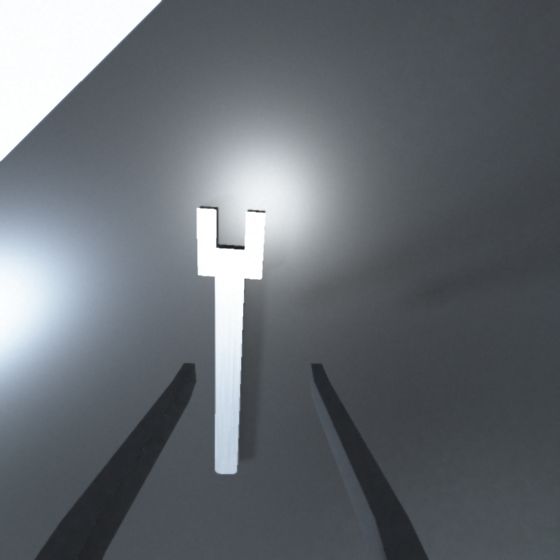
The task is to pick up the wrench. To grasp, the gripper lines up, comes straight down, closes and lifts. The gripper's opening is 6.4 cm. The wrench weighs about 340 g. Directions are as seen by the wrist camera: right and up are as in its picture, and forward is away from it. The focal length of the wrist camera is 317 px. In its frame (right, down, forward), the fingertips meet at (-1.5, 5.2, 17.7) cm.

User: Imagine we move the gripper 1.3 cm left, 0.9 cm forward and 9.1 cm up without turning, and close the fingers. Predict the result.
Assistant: It swings in the fingers, since they grip too far from its center of mass.

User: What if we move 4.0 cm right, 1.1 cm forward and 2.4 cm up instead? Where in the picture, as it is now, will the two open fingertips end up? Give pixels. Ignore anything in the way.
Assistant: (268, 326) and (376, 327)
